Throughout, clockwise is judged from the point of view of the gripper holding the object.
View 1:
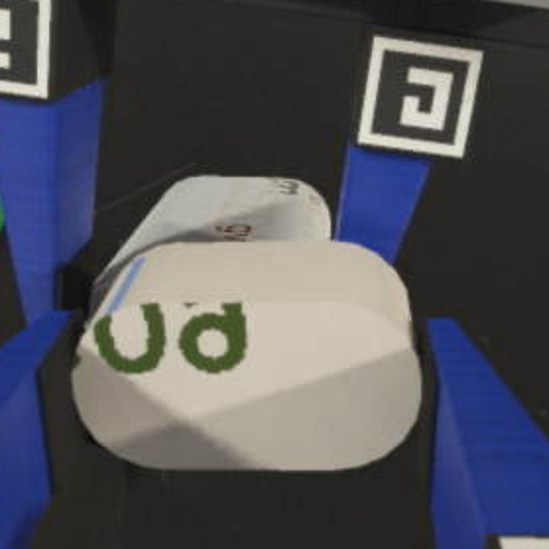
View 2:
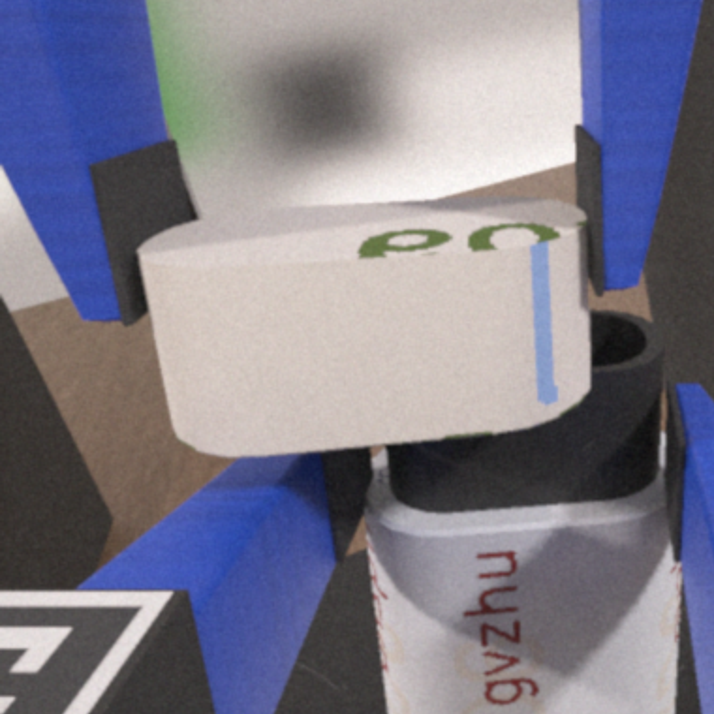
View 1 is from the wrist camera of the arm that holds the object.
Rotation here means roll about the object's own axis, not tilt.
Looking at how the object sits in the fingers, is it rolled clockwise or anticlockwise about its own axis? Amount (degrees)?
2 degrees anticlockwise

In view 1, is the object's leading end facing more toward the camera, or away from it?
Away

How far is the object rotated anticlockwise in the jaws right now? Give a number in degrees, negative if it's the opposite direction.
2
